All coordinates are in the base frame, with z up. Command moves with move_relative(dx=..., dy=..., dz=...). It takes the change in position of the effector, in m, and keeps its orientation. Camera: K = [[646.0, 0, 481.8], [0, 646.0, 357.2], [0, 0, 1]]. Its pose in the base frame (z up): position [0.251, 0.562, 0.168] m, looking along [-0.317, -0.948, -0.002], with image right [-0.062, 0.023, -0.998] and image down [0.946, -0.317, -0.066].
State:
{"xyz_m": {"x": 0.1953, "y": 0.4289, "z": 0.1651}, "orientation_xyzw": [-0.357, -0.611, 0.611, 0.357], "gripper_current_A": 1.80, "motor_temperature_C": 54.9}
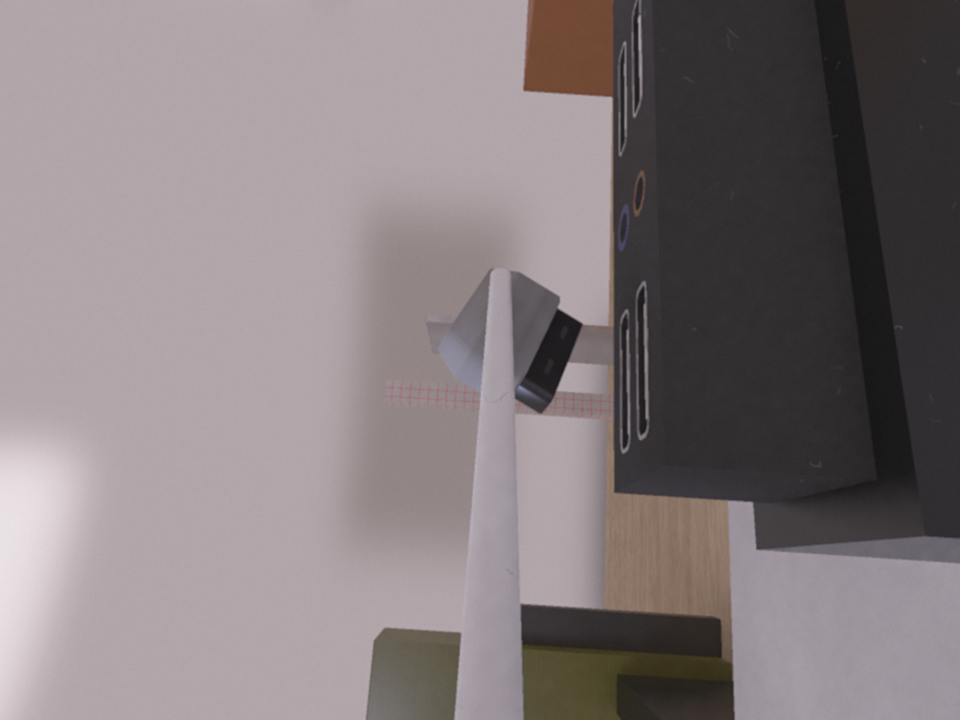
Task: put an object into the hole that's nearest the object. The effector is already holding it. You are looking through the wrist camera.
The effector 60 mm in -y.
move_relative(dx=0.0000, dy=-0.0600, dz=0.0000)
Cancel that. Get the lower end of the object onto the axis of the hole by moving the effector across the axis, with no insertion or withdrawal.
move_relative(dx=0.0025, dy=0.0012, dz=0.0000)
